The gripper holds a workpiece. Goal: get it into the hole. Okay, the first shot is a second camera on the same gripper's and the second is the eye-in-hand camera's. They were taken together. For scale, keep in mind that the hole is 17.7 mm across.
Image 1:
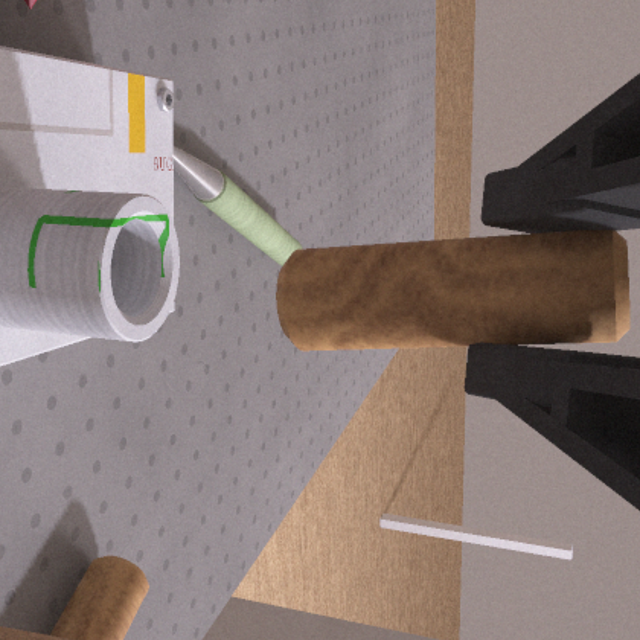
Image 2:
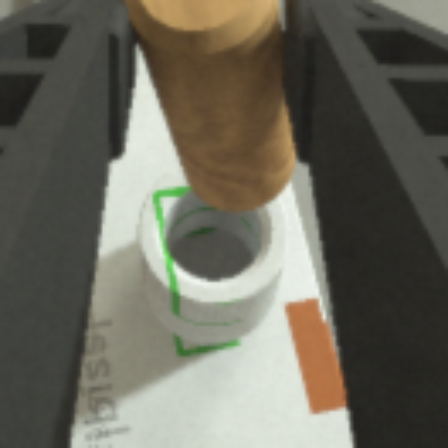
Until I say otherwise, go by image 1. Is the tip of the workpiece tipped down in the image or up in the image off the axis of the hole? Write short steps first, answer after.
Tip at (291, 300)
50 mm back along its center line: (594, 286)
If it were straight, that would be at (593, 327)
The difference has a component of 41.1 px up in the image
At about 6.52 px/mm, that's 41.1 / 6.52 = 6.3 mm
Its tail end leans asin(6.3 / 50) = 7° that way, so its tip points down in the image
Answer: Down

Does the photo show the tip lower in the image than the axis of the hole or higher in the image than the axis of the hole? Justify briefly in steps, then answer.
Tip at (291, 300), hole at (143, 268)
Gap along the axis ≈ 28.7 mm
Pushed straight in, it lands at (144, 287)
Its miss has a component of 19.0 px down in the image
Scale that way ≈ 5.51 px/mm
Offset = 19.0 / 5.51 = 3.4 mm
Answer: Lower
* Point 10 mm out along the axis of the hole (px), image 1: (193, 272)
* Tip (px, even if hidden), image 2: (239, 162)
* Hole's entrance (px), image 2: (213, 229)
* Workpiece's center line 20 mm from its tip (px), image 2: (226, 108)
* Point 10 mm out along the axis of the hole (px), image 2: (214, 209)
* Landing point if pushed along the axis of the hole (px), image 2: (232, 224)
